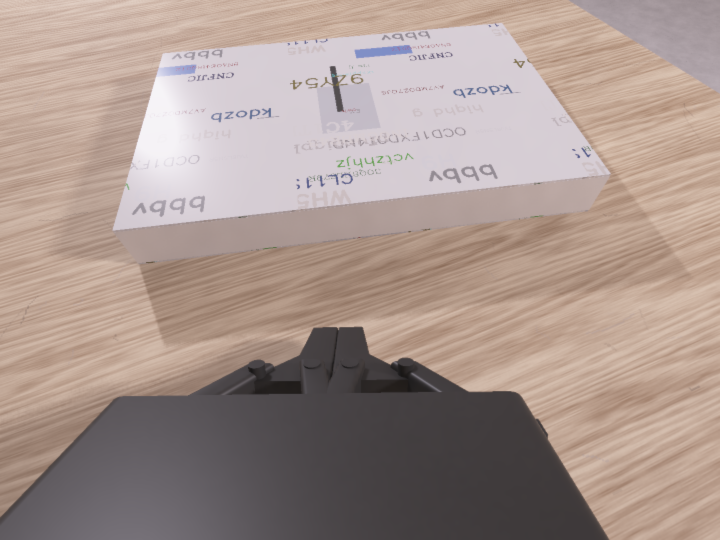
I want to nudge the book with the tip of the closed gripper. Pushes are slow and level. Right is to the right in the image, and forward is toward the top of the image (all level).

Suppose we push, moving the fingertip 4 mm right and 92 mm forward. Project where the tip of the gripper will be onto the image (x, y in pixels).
(353, 161)

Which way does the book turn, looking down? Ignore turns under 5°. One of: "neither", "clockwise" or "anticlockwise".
neither
